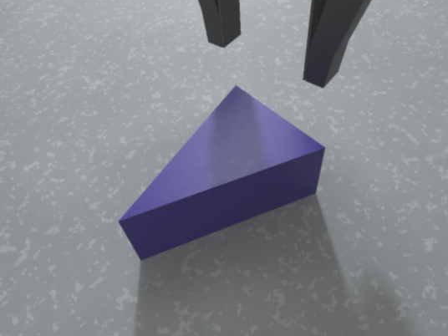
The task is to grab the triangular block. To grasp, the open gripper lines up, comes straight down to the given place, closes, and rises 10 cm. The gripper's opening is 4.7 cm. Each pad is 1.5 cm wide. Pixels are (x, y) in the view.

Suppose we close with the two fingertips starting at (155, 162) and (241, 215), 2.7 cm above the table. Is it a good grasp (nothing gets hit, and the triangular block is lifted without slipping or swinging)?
Yes
